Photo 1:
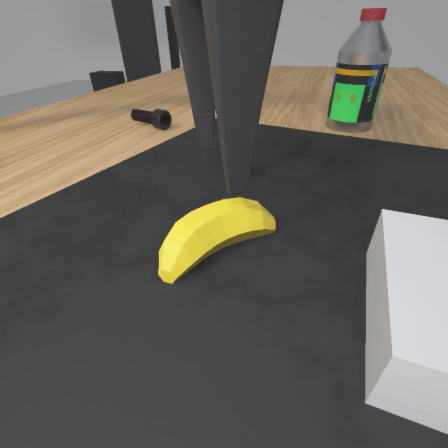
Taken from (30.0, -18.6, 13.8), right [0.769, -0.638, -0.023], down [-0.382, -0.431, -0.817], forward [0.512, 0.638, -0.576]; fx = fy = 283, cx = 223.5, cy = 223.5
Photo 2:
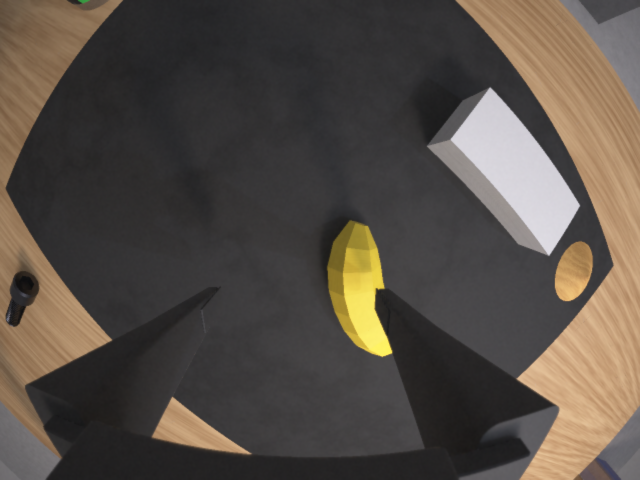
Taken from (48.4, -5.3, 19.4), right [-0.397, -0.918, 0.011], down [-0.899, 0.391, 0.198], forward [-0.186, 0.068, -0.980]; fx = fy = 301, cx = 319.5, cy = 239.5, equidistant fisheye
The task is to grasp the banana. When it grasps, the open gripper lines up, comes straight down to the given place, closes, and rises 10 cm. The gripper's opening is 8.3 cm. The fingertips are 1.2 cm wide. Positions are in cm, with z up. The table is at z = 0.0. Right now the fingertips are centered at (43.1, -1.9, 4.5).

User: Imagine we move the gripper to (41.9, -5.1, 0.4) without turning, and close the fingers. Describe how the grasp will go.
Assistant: It's held firmly, and lifts cleanly.
